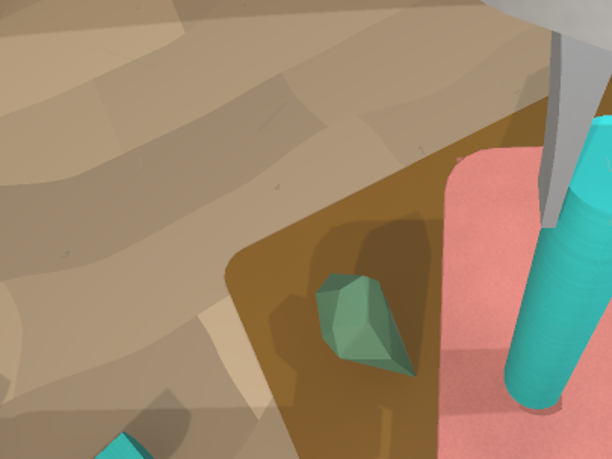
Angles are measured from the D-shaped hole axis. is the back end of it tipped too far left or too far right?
right
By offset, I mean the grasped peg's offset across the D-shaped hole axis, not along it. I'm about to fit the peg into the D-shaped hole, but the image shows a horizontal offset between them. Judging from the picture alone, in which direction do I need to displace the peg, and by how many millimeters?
Right, 1 mm.
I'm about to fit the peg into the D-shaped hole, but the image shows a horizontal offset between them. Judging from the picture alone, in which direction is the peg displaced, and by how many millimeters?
Left, 1 mm.
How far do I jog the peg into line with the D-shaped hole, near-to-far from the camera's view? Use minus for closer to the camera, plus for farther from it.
-1 mm
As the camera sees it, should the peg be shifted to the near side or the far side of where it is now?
the near side
